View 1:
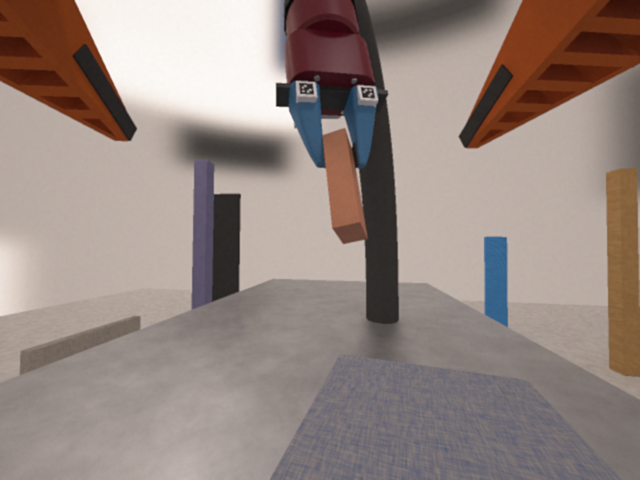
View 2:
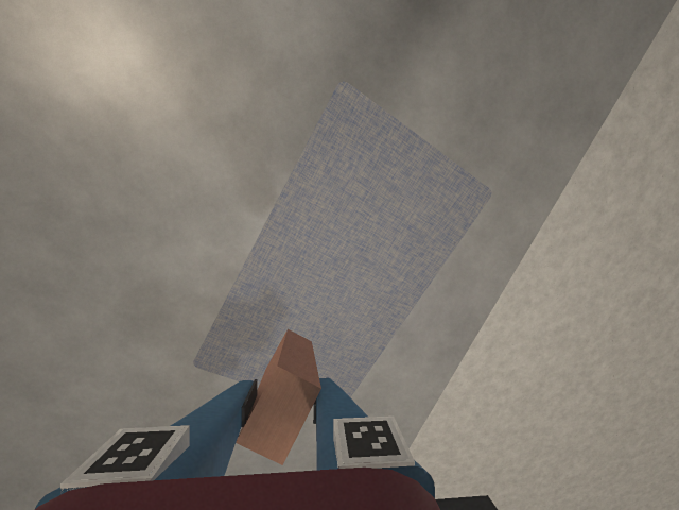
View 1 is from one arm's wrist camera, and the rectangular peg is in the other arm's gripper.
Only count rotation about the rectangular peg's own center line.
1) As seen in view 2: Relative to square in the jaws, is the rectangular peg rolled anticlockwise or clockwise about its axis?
clockwise
